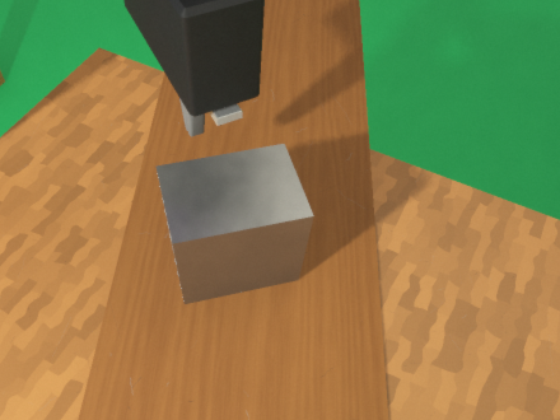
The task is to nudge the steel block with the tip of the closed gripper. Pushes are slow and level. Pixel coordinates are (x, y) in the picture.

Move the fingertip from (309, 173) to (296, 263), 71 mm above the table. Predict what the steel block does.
It slides, and turns clockwise by about 20° (seen from above).
